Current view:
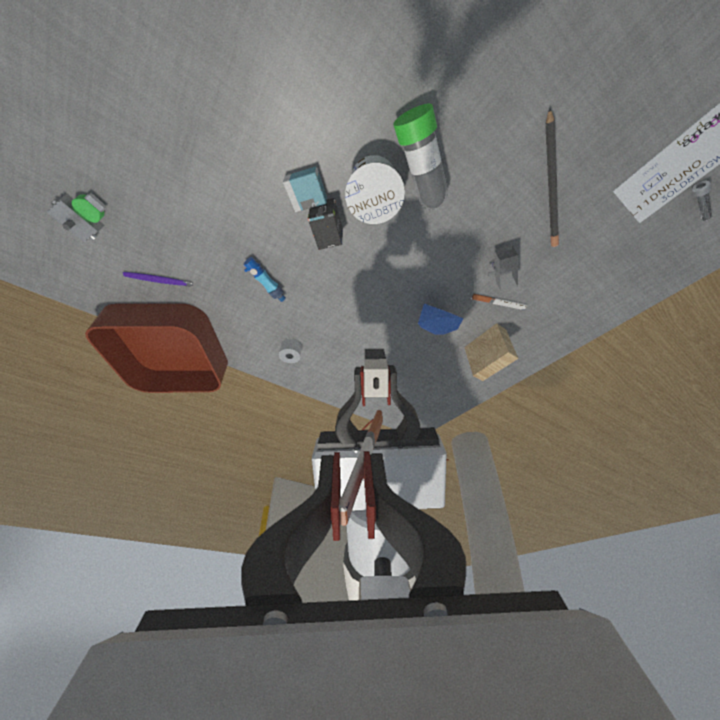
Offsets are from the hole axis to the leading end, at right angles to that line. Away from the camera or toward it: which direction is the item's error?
Toward the camera.
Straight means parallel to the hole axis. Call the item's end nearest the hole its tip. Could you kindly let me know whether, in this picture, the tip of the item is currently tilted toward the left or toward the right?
The tip is tilted toward the right.
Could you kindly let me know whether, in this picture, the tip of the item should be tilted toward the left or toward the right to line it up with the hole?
The tip should be tilted toward the left.
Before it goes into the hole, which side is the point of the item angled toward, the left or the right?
It's angled toward the right.
